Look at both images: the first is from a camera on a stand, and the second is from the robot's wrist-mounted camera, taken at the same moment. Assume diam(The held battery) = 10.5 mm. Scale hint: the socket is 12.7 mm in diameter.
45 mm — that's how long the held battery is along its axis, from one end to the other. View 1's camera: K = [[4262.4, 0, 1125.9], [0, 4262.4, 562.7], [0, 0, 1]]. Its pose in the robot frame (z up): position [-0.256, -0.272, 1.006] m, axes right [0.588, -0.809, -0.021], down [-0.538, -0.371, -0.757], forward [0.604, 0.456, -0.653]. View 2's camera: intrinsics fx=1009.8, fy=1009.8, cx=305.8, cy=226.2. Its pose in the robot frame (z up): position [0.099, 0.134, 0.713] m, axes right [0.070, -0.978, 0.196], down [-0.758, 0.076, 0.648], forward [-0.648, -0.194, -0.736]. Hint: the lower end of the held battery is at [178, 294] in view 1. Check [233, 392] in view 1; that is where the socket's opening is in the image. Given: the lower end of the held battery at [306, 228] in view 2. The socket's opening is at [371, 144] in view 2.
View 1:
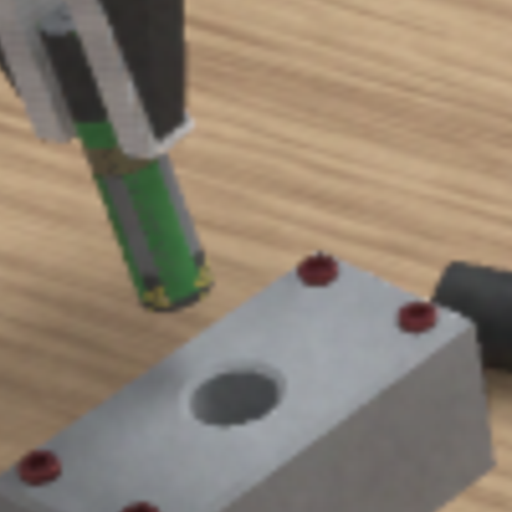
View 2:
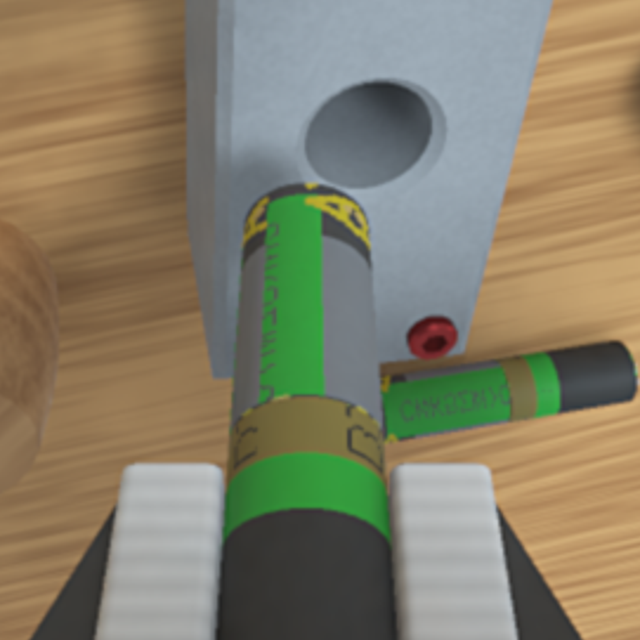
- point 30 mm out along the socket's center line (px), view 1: [198, 218]
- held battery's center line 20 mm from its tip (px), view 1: [132, 170]
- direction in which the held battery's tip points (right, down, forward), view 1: [0.19, 0.81, 0.56]
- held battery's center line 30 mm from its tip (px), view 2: [306, 549]
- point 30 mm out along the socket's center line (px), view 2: [471, 383]
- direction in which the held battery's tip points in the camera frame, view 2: [0.00, -0.66, 0.75]
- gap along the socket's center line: 12.6 mm
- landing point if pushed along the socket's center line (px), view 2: [279, 140]
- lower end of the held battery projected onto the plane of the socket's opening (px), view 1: [193, 365]

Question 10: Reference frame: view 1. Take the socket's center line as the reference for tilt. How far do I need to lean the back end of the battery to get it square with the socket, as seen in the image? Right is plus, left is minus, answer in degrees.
7.5°

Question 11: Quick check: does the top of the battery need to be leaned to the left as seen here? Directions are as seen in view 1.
No.

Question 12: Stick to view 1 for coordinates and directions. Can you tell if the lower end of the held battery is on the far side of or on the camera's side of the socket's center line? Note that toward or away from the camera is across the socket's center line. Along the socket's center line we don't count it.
far side

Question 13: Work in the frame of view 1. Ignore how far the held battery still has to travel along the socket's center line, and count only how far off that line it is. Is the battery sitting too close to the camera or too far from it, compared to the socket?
Too far

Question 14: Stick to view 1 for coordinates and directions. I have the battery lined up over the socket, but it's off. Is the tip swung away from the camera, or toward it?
Toward the camera.

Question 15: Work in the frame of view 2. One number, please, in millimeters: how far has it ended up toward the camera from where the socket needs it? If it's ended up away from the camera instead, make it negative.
+4.3 mm
